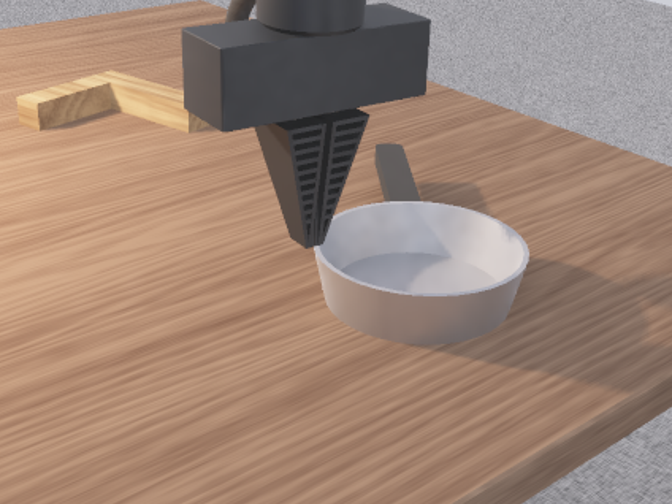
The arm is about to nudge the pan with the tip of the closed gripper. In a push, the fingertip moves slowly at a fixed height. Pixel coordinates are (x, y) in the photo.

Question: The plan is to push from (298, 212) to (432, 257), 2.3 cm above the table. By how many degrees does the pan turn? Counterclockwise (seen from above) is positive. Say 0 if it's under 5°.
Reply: -10
